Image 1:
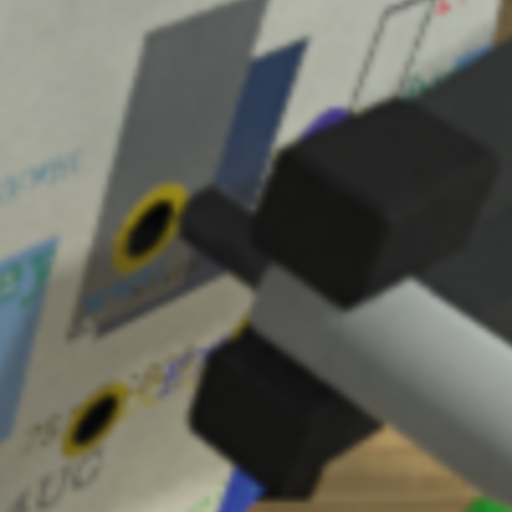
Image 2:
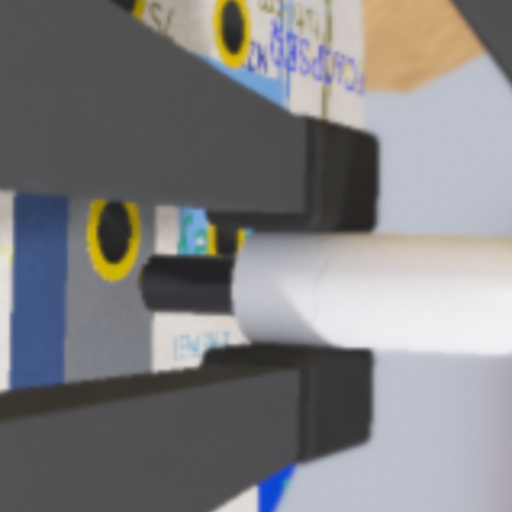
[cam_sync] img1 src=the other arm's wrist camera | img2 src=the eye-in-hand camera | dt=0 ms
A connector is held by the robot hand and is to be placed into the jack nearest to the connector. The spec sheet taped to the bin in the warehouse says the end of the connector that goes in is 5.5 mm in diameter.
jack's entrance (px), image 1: (149, 228)
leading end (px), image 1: (192, 207)
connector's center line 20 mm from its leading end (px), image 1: (381, 340)
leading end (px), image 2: (147, 283)
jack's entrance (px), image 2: (114, 231)
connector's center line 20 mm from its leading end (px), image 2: (351, 290)
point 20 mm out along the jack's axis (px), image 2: (314, 236)
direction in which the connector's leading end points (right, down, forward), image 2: [-0.96, -0.03, 0.28]
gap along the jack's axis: 4 mm
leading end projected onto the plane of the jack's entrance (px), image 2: (113, 281)
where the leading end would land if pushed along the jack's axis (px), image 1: (161, 185)

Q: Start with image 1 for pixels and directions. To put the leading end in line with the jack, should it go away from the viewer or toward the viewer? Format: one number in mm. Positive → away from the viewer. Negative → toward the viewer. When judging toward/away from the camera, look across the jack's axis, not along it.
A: 3

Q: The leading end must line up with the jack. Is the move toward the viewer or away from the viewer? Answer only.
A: away
